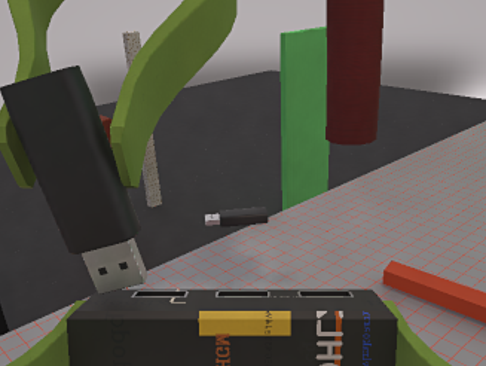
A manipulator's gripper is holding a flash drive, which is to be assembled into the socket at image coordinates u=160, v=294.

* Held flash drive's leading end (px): (123, 285)
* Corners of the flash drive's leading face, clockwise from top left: (103, 287), (148, 275), (144, 283), (98, 295)
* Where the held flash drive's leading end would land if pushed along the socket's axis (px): (124, 298)
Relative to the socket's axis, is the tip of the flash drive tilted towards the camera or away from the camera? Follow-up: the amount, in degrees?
Away, 7°
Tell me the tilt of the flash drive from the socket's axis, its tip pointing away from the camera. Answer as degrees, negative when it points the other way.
+7
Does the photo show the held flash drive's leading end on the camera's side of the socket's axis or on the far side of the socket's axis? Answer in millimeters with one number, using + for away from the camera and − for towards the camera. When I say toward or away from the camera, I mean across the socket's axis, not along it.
-1.4
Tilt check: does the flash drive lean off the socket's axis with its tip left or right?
Right
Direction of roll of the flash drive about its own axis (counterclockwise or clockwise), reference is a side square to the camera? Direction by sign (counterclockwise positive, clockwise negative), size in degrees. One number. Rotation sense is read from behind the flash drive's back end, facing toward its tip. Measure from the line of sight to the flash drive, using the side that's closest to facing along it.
-22
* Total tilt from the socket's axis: 19°
